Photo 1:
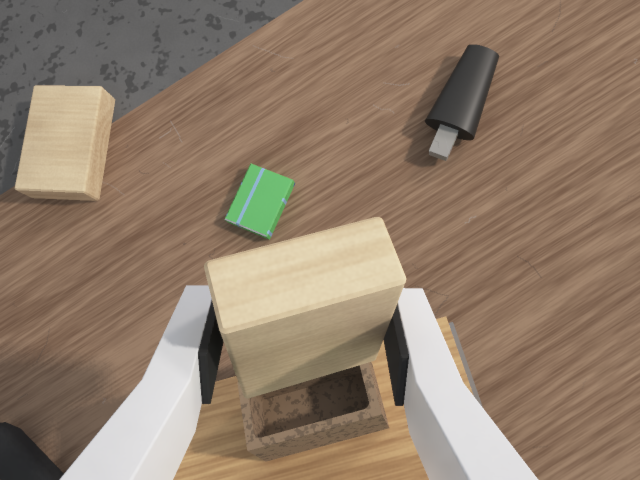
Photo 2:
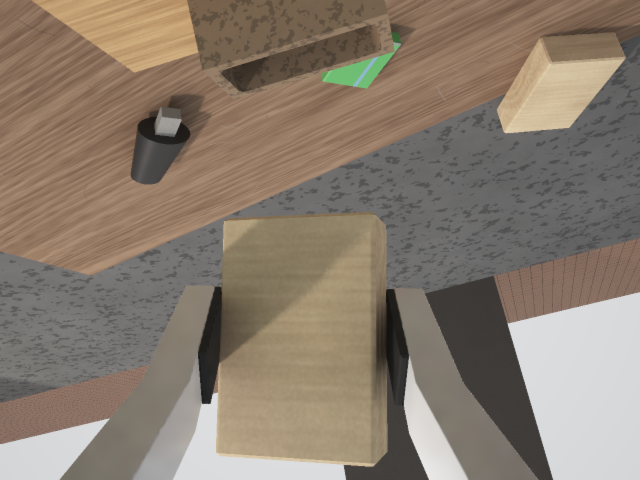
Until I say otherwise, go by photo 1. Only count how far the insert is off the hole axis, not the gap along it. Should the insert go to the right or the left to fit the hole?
It should go to the left.
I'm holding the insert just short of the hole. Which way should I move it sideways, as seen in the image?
Left.
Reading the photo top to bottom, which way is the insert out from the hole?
Toward the top
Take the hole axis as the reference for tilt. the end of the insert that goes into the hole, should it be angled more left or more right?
right
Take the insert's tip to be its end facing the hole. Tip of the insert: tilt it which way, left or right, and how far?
14° to the right
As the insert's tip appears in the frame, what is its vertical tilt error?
Tip tilted up
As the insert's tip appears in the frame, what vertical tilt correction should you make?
Tip tilted down
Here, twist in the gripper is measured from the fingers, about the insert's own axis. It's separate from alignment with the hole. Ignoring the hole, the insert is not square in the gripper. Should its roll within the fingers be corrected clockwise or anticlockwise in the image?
Clockwise
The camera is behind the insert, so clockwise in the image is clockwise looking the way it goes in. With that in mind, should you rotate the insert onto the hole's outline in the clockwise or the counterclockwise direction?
Rotate it in the clockwise direction.
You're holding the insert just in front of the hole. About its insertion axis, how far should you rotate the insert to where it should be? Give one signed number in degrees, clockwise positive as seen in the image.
+5°
